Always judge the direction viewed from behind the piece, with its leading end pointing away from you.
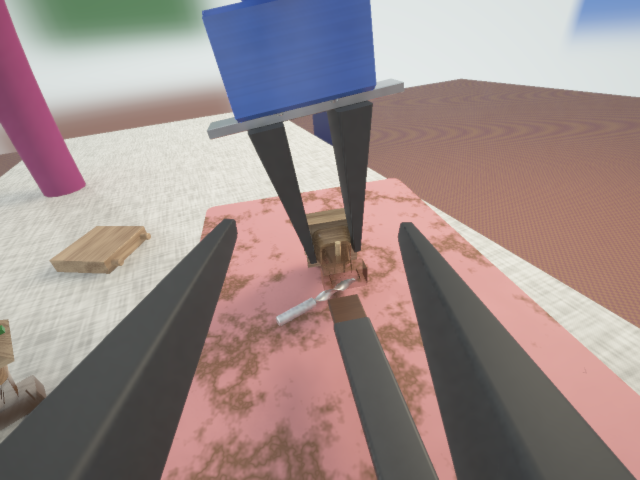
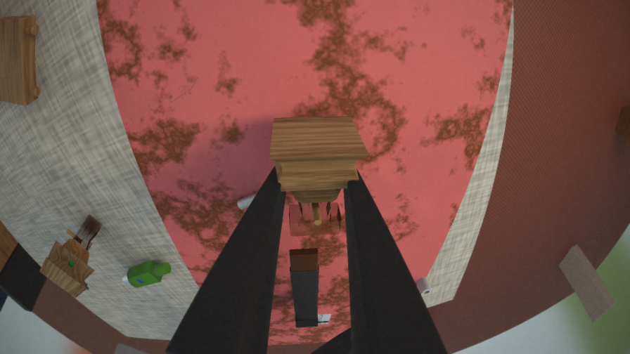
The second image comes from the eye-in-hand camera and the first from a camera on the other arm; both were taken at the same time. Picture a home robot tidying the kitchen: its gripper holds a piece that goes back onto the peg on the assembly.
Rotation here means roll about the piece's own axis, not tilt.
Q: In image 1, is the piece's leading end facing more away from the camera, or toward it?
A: toward
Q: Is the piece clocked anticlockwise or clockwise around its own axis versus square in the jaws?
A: anticlockwise
